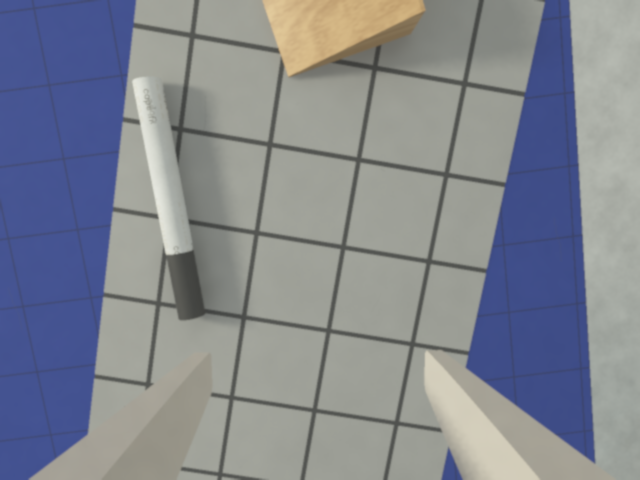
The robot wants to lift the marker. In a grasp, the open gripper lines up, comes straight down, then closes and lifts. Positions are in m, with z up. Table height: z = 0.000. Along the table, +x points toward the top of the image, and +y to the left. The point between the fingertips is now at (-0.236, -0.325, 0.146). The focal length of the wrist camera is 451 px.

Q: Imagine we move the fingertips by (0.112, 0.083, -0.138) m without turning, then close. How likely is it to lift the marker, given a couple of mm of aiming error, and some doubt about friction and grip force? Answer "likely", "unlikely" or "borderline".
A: likely

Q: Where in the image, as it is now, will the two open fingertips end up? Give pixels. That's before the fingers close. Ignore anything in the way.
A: (115, 83) and (227, 83)
